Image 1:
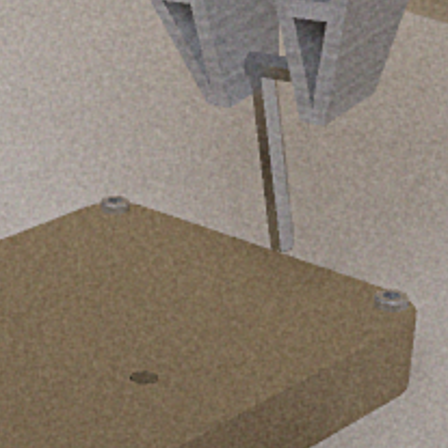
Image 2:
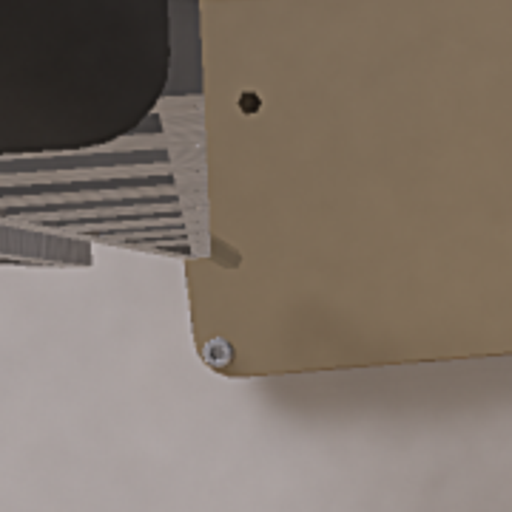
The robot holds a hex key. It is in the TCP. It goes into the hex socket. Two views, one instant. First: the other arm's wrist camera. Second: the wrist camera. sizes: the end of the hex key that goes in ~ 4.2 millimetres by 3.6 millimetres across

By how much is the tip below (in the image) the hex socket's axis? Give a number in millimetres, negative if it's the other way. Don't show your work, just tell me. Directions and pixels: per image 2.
29.5

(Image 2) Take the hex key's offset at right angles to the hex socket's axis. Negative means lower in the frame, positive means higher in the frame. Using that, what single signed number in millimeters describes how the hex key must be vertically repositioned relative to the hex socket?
+29.5 mm

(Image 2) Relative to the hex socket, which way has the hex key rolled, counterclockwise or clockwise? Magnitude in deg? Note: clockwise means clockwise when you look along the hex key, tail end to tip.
Can't tell exactly from this view: probably between 13° clockwise and 18° counterclockwise. A closer look or another angle would help.

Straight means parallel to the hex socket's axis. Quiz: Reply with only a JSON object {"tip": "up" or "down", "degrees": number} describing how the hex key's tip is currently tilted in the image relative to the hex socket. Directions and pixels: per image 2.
{"tip": "down", "degrees": 11}

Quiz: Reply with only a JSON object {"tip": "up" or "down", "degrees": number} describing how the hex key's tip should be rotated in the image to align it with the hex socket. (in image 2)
{"tip": "up", "degrees": 11}

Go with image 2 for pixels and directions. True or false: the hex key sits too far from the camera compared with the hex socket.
False

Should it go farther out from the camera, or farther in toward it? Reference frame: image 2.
Farther out from the camera, 10.5 mm.

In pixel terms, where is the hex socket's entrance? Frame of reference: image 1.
(144, 377)

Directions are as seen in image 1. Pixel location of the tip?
(283, 246)

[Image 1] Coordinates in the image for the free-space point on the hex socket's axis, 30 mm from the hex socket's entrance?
(149, 198)

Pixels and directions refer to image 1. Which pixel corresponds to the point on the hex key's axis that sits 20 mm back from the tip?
(270, 135)

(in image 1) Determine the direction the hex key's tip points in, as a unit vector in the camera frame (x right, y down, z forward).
[0.21, 0.84, 0.51]

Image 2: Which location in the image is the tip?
(232, 259)

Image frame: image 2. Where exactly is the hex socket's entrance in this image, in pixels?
(249, 102)

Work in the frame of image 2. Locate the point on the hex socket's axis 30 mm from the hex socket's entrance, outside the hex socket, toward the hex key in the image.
(174, 61)

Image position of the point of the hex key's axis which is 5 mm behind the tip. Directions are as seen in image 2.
(221, 253)

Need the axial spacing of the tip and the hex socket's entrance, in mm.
13.1

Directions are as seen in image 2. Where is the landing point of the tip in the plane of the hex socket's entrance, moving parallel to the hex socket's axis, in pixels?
(260, 261)

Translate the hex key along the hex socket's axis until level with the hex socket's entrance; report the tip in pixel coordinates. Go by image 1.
(277, 318)

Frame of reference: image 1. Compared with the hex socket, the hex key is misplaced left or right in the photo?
Right

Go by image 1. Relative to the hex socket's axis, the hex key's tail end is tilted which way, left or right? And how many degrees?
9° left

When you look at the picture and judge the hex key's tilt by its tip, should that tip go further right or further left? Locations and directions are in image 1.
The tip should go further left.
